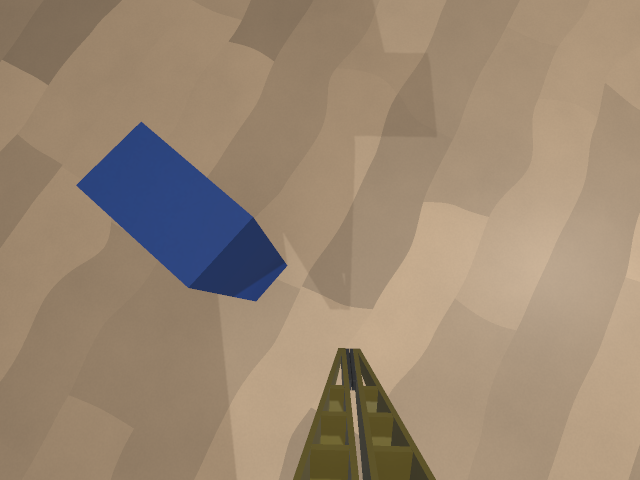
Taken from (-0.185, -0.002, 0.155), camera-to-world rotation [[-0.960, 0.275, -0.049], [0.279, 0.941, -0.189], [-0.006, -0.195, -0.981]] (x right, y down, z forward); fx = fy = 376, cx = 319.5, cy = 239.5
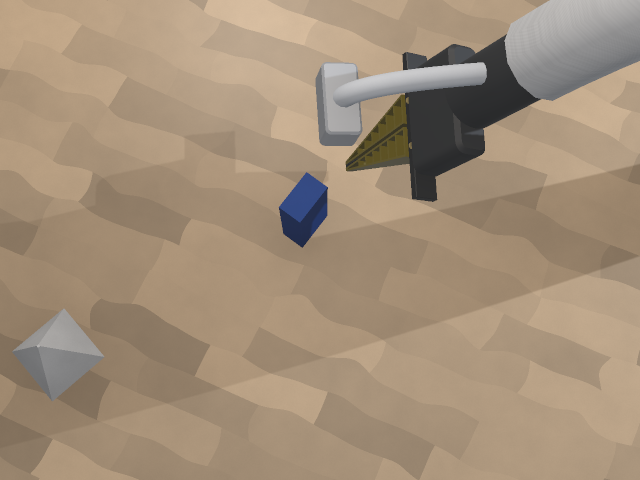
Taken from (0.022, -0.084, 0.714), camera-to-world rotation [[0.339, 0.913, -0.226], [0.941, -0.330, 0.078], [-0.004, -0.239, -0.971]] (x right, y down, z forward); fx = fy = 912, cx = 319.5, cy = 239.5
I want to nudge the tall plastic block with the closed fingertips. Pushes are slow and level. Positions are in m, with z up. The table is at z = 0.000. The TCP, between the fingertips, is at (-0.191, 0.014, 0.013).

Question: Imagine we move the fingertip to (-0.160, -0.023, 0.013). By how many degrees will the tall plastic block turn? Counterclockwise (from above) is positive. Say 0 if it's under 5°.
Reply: -17
